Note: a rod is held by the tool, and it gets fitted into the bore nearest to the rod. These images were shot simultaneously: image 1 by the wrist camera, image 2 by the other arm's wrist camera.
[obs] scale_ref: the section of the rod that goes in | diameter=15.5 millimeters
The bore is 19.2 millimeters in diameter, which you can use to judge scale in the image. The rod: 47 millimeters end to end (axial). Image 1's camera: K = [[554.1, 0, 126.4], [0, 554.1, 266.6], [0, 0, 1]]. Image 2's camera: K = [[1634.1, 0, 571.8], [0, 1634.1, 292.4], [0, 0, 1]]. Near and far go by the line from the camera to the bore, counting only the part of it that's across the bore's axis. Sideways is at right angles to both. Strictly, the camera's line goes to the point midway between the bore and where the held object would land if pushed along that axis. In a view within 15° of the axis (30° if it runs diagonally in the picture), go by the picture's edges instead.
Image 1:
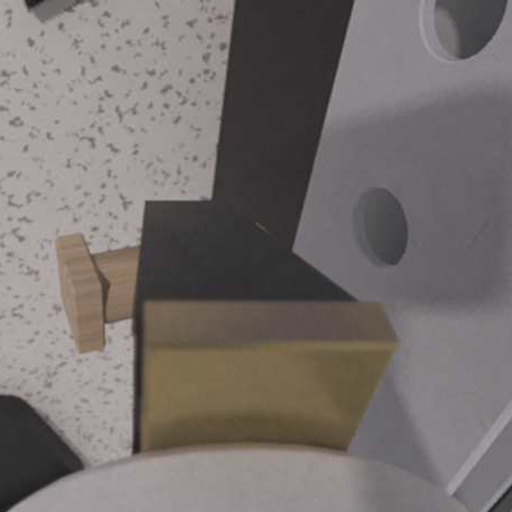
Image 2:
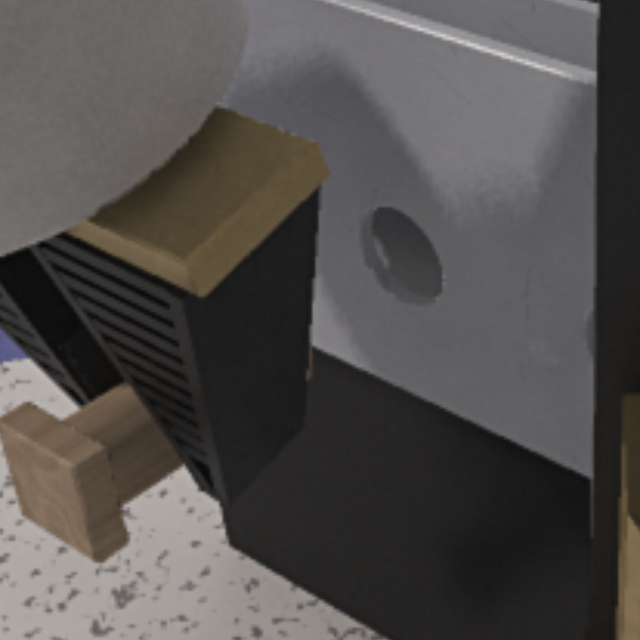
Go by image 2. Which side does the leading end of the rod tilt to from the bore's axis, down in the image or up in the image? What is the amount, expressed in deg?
Down, 1°

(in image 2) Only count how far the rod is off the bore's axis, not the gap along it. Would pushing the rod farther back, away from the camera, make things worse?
No

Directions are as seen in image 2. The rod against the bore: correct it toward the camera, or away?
away

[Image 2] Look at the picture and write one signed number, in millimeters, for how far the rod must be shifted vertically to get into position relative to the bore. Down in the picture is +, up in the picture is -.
-1 mm
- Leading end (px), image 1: [266, 255]
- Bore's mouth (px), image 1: [378, 228]
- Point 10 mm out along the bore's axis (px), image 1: [341, 234]
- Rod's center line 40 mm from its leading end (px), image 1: [99, 288]
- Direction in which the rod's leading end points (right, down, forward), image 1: [0.96, -0.19, 0.21]
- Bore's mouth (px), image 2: [399, 257]
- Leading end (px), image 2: [285, 339]
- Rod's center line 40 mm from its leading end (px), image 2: [86, 467]
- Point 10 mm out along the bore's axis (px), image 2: [359, 283]
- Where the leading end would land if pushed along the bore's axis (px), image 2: [407, 258]
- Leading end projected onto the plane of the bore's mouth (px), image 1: [376, 235]
